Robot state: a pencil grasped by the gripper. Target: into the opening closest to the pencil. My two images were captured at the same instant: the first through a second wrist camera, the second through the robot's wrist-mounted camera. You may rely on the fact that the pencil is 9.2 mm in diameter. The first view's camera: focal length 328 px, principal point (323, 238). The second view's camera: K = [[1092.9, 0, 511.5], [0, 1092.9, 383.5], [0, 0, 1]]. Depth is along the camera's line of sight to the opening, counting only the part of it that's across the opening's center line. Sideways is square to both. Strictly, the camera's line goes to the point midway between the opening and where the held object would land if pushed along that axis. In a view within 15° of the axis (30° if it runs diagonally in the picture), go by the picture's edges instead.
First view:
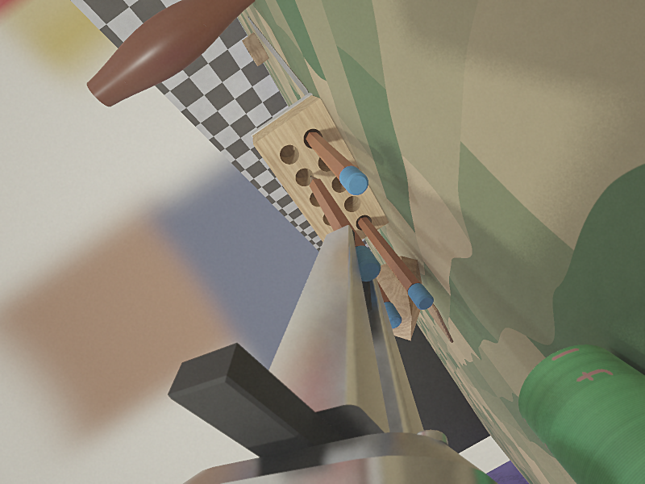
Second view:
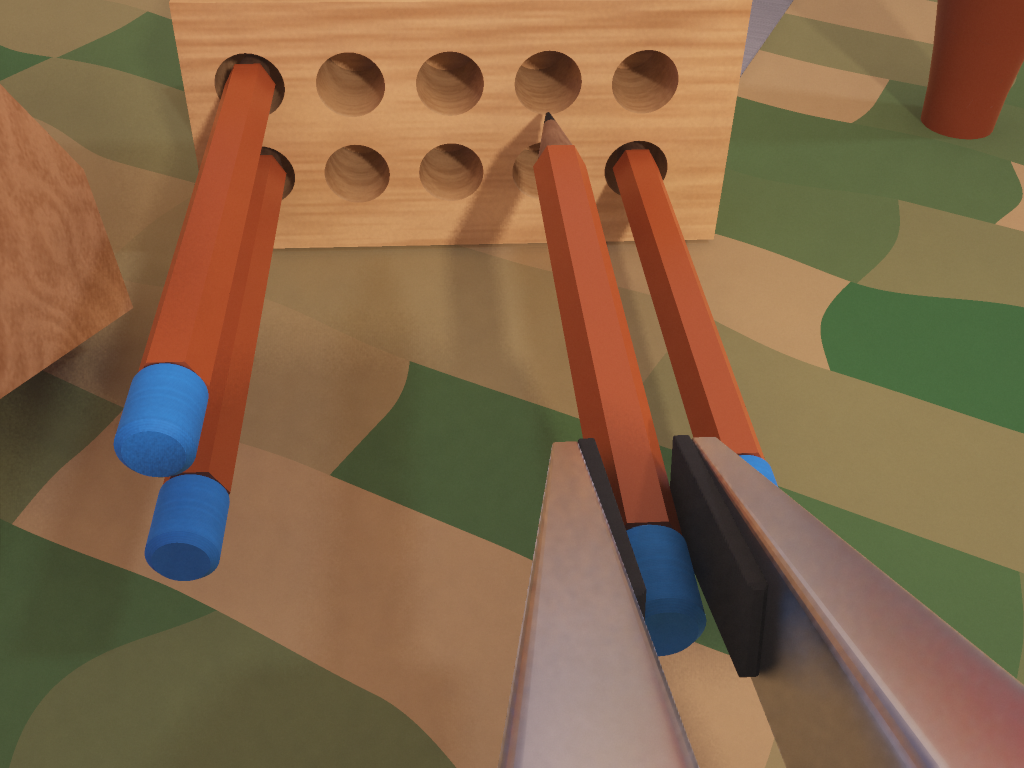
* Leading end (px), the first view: (311, 176)
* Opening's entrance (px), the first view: (304, 177)
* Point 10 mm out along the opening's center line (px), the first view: (306, 181)
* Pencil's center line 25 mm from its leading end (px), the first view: (318, 187)
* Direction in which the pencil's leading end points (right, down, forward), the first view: [-0.20, -0.44, 0.87]
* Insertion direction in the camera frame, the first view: [-0.20, -0.44, 0.87]
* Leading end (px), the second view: (548, 114)
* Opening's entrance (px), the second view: (548, 83)
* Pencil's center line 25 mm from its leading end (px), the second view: (562, 179)
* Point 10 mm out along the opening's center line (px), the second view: (553, 106)
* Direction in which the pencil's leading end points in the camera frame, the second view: [-0.07, -0.63, 0.77]
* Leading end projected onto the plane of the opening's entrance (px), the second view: (545, 104)
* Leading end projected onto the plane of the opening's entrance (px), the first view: (309, 174)
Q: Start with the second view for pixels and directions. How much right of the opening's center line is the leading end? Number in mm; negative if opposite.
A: -1.3
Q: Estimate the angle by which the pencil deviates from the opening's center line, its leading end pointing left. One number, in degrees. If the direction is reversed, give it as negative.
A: 0
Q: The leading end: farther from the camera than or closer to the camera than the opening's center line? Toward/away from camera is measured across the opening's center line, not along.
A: Farther
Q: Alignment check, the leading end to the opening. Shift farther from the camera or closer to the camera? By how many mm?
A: 4.0 mm closer
